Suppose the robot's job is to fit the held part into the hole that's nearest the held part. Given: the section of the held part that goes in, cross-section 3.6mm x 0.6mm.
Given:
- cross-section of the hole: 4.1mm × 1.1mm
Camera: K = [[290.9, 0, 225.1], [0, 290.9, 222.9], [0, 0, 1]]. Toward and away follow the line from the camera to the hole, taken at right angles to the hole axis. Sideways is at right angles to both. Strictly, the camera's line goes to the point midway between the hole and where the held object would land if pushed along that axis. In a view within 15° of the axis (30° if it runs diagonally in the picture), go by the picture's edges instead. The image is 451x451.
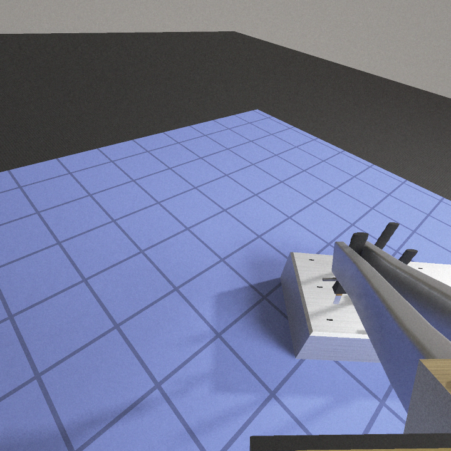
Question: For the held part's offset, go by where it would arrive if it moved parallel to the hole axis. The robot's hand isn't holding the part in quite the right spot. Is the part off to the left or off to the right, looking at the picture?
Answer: It's off to the left.
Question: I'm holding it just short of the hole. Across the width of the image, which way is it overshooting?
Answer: To the left.
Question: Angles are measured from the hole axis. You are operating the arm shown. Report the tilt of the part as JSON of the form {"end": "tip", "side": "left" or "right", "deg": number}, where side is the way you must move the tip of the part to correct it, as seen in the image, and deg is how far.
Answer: {"end": "tip", "side": "left", "deg": 8}
